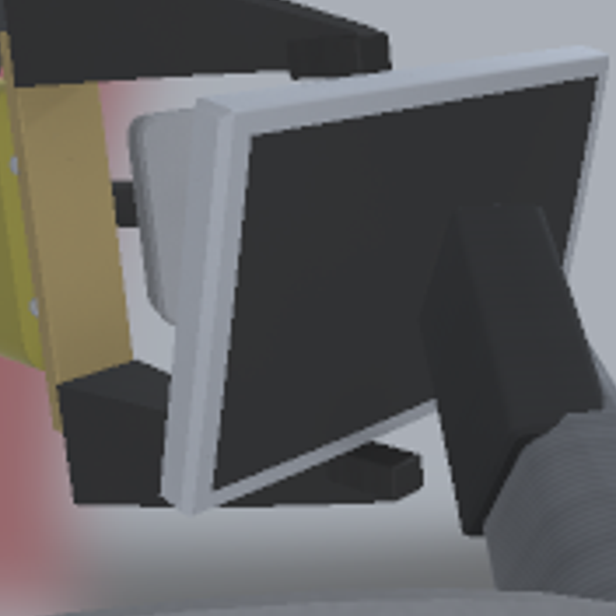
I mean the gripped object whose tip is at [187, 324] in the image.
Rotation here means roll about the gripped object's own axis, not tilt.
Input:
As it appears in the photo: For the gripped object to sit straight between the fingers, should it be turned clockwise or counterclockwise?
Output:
counterclockwise
